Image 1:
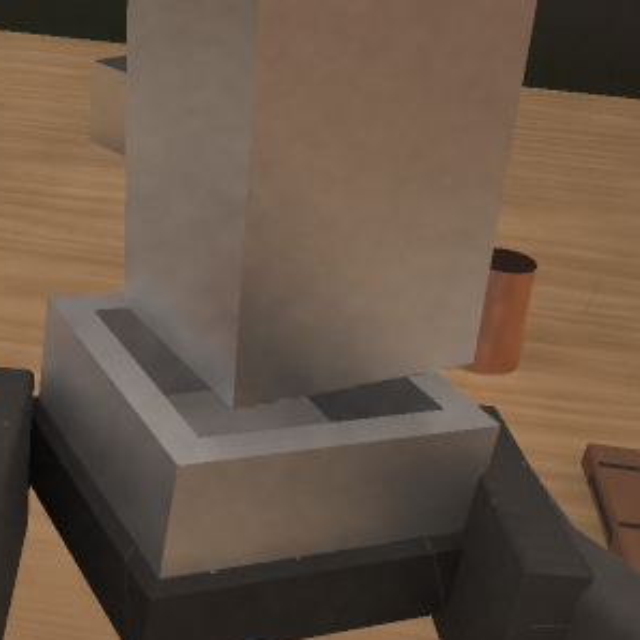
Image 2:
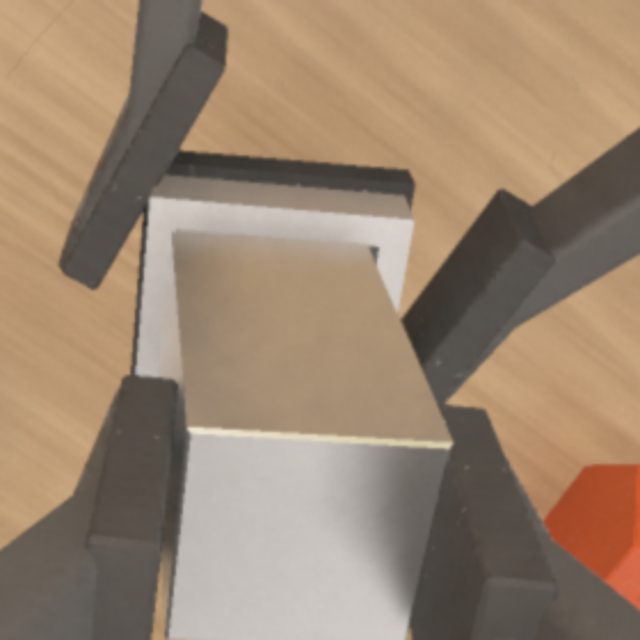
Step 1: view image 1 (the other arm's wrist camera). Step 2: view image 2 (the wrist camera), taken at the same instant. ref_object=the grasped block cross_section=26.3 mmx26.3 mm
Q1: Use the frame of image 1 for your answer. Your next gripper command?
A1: Swing the grasped block's rear end 6° right, pivoting on its leading end. Move the grasped block 2 mm left and 1 mm farther from the camera. Then slide it straight in.
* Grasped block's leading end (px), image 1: x=289, y=336
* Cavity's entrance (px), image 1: x=261, y=357
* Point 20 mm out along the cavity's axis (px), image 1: x=297, y=174
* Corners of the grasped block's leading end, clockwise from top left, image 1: x=129, y=309, x=332, y=276, x=466, y=365, x=234, y=410
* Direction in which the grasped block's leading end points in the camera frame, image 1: [0.01, 0.85, 0.52]
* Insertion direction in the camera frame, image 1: [-0.09, 0.83, 0.55]
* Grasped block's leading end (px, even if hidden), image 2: x=256, y=326
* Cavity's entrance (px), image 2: x=265, y=333
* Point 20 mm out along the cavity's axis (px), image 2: x=267, y=387
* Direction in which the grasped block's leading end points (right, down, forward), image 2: [0.02, -0.54, 0.84]
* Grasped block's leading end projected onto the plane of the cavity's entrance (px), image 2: x=256, y=318
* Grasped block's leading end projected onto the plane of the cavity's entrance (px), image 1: x=282, y=365

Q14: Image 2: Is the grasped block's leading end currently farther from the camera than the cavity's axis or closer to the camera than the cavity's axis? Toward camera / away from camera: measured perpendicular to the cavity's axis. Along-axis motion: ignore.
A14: Closer

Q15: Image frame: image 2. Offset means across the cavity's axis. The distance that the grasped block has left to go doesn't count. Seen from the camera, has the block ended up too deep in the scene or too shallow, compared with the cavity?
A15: Too shallow

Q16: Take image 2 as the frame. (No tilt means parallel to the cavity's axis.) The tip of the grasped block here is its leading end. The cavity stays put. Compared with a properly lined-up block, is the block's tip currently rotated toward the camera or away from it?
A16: The tip is rotated 5° toward the camera.

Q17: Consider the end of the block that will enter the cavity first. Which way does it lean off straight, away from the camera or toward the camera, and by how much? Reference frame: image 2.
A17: Toward the camera, 5°
